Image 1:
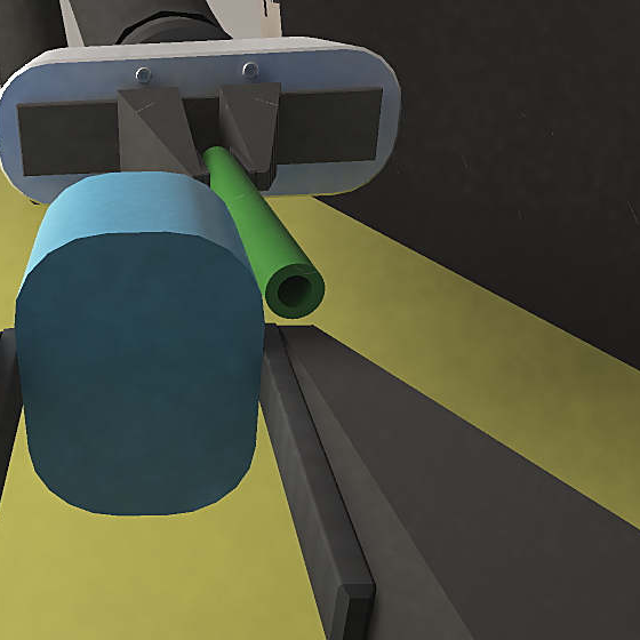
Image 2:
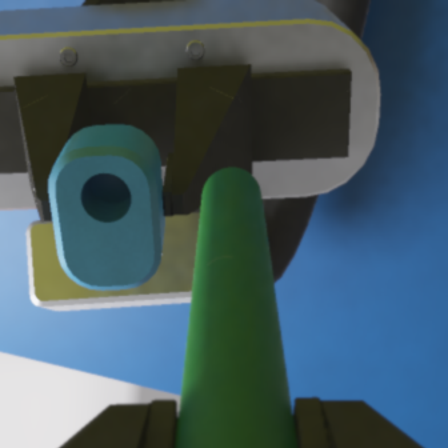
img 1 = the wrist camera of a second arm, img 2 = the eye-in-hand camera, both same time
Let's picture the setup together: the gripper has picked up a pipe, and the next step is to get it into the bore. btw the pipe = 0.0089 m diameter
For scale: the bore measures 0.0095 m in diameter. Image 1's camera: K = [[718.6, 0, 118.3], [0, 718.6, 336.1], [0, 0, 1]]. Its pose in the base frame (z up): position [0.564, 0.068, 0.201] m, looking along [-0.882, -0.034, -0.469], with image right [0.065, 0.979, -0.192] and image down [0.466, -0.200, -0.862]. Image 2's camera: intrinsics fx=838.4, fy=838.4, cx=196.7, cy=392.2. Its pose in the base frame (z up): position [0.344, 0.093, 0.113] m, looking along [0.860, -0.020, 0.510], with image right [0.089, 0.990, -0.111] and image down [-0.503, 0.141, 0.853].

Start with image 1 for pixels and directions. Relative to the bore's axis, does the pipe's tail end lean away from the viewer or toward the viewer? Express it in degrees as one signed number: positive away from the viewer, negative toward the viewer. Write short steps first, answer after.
Tip at (295, 291)
50 mm back along its center line: (241, 205)
If it were straight, that would be at (247, 191)
The difference has a component of 11.7 px away from the viewer
At about 4.5 px/mm, that's 11.7 / 4.5 = 2.6 mm
Its tail end leans asin(2.6 / 50) = 3° that way, so its tip points toward the viewer
Final answer: 3

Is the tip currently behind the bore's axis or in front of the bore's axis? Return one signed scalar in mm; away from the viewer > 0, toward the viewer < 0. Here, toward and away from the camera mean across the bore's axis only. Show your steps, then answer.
Tip at (295, 291), bore at (144, 339)
Gap along the axis ≈ 28.5 mm
Pushed straight in, it lands at (344, 397)
Its miss has a component of 106.1 px away from the viewer
Scale that way ≈ 7.54 px/mm
Offset = 106.1 / 7.54 = 14.1 mm
Final answer: 14.1

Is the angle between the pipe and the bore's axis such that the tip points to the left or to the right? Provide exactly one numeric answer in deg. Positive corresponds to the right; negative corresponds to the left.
2
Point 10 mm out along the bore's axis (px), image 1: (143, 299)
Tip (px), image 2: (231, 197)
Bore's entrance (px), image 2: (106, 198)
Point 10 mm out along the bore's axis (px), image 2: (100, 215)
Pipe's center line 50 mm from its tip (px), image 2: (233, 326)
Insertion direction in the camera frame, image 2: [0.01, -0.51, 0.86]
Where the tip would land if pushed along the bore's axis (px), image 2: (227, 148)

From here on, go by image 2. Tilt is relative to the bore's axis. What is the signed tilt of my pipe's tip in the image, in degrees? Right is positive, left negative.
2°

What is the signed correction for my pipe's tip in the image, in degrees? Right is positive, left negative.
-2°
